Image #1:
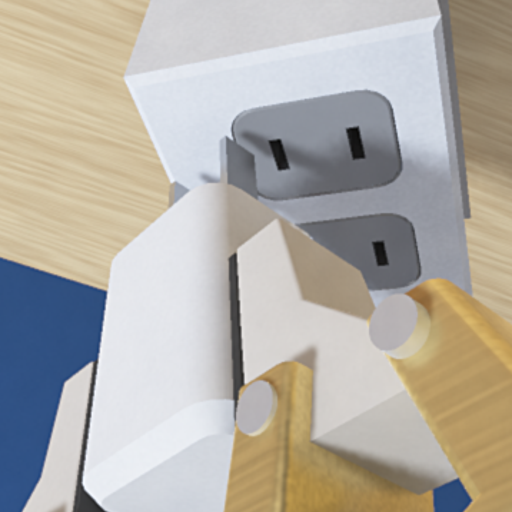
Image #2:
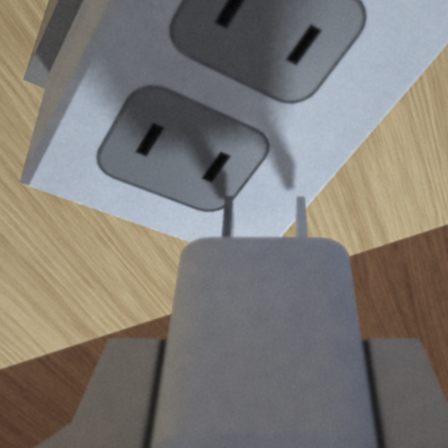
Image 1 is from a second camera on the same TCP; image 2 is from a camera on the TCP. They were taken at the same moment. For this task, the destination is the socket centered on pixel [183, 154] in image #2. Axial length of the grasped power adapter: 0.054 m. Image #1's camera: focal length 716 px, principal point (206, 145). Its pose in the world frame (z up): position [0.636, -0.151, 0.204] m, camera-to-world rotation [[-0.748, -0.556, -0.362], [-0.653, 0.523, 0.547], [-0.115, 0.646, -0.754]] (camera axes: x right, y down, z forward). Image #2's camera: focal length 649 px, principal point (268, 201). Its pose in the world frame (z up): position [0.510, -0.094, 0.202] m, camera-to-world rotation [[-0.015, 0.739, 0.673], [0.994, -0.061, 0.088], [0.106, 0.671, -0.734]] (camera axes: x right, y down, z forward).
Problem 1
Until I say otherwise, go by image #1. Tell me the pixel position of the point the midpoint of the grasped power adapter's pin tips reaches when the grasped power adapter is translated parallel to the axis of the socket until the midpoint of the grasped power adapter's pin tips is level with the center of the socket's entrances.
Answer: (213, 156)

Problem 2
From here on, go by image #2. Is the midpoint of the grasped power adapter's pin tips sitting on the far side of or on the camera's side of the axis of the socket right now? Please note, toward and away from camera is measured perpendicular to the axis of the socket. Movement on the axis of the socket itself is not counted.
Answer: far side

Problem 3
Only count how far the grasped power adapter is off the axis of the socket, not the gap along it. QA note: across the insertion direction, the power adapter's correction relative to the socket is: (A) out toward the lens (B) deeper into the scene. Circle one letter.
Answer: A

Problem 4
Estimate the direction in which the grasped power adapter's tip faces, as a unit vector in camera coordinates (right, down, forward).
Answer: [0.00, -0.62, 0.78]

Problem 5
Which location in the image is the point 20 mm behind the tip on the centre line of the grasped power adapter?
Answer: (264, 289)

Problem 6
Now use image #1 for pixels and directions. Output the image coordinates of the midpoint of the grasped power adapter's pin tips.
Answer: (211, 169)

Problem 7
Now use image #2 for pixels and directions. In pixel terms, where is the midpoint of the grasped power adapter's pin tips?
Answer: (264, 208)

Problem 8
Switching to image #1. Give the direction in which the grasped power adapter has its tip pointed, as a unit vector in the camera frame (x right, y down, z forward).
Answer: [0.00, -0.62, 0.78]

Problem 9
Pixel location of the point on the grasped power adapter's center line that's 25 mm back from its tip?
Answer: (212, 285)

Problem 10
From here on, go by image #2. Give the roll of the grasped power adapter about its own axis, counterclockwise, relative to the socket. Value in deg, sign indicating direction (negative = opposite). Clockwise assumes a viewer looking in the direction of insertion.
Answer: +32.0

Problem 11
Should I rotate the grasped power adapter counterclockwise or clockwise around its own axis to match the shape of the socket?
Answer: clockwise

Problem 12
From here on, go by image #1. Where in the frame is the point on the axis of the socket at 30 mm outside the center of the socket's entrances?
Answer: (317, 295)

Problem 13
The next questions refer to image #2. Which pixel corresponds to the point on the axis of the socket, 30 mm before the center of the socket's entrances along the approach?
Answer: (185, 288)

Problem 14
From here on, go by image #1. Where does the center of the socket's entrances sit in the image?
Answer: (317, 149)

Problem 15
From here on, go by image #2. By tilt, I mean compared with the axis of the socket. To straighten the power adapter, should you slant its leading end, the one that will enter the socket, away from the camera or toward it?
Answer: toward

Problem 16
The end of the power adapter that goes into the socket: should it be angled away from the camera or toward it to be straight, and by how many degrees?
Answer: Toward the camera, 4.0°

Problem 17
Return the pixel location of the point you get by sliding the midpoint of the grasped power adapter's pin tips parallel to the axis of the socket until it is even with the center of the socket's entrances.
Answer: (263, 196)

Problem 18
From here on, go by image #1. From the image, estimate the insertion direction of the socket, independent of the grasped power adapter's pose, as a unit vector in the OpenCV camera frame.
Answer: [0.11, -0.65, 0.75]
